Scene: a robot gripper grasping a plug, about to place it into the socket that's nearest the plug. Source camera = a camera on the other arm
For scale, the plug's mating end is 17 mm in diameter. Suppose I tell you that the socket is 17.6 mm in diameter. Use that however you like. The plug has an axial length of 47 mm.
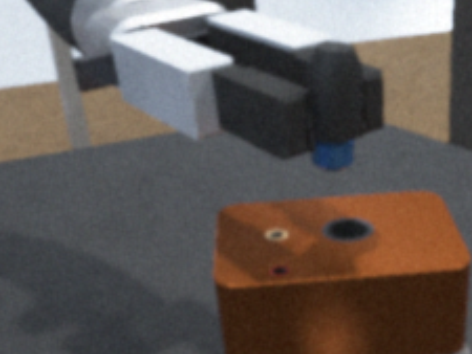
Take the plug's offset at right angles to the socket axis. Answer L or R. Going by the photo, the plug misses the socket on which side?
L
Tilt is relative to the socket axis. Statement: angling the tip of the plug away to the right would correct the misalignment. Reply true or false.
true
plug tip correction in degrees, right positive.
4
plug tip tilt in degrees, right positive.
-4
